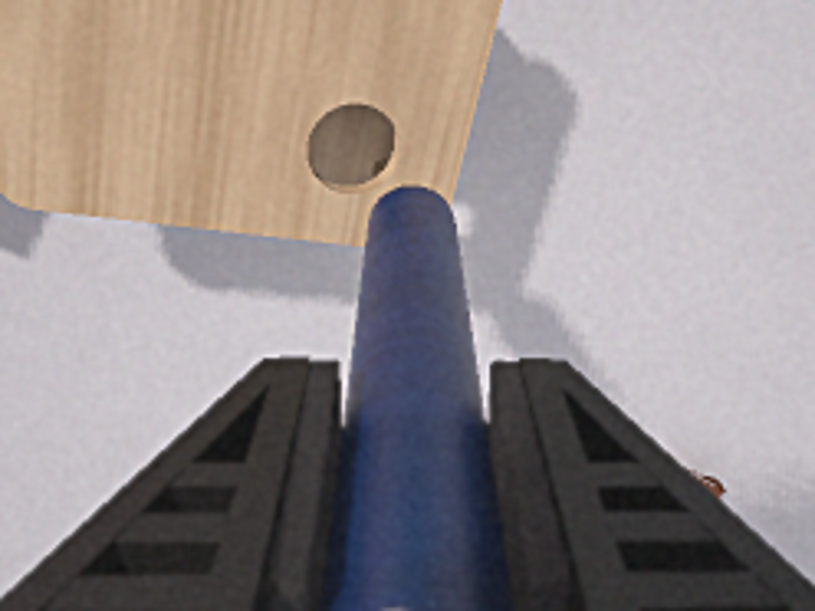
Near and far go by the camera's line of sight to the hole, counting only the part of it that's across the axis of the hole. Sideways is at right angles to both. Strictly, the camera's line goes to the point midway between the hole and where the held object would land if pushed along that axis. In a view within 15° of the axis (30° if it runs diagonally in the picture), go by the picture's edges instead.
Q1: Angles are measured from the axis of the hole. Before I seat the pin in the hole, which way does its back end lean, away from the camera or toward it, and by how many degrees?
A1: Toward the camera, by 10 degrees.
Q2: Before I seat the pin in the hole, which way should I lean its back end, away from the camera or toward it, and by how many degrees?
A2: Away from the camera, by 10 degrees.
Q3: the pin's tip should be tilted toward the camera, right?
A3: yes
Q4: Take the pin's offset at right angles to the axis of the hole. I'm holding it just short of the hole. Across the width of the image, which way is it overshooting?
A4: To the right.
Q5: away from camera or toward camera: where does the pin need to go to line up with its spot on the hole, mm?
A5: toward camera, 10.3 mm
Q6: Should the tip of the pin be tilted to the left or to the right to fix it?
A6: The tip should be tilted to the left.
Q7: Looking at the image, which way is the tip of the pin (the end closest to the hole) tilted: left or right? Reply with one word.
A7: right
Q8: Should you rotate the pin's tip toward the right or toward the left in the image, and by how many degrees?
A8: Toward the left, 9°
